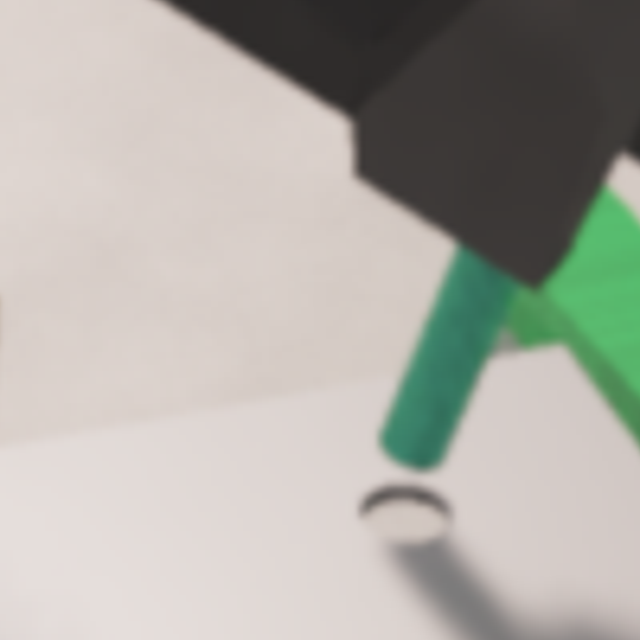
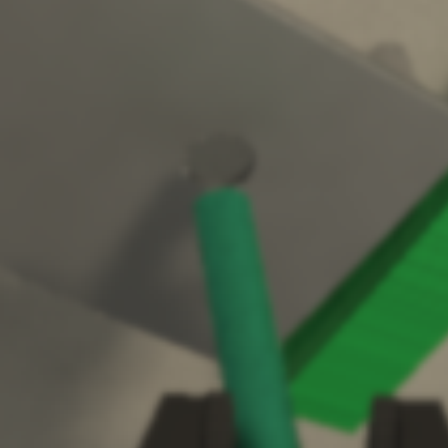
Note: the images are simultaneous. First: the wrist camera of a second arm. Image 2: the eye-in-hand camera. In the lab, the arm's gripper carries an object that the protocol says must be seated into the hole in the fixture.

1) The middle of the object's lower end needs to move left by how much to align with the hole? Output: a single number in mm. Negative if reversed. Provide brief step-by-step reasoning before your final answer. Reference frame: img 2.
Tip at [221, 205], hole at [219, 164]
Gap along the axis ≈ 6.4 mm
Pushed straight in, it lands at [217, 165]
Its miss has a component of 1.6 px left
Scale that way ≈ 9.82 px/mm
Offset = 1.6 / 9.82 = 0.2 mm
So: -0.2

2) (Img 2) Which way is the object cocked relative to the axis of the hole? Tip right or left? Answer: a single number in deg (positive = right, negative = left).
-3

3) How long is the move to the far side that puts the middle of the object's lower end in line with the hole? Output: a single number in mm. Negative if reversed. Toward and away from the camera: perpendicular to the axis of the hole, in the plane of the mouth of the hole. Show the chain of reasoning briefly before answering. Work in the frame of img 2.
Img 2: tip at [221, 205], hole at [219, 164]
Img 1: tip at [411, 447], hole at [406, 511]
Let g be the gap along the axis, d the offset away from img 2's camera, and s the offset to the right in img 2
s ≈ -0.2 mm
In img 2 it looks 4.1 mm out along the axis: 0.62 g + 0.78 d = 4.1
In img 1 it looks 5.0 mm out along the axis: 0.8 g - 0.28 d + 0.53 s = 5.0
Solving: g = 6.4 mm, d = 0.1 mm
So: -0.1

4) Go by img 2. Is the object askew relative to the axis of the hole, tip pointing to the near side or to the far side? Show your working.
If it were straight, the object would be seen about 40° from end-on
It's seen about 55° from end-on
Its tail end leans 55 - 40 = 15° to the far side, so its tip points to the near side
So: Near side
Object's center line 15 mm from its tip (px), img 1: [473, 301]
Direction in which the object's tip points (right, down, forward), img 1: [-0.23, 0.71, 0.67]
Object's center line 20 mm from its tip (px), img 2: [254, 383]
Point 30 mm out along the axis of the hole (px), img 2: [242, 382]
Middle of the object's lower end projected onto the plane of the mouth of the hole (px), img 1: [406, 513]
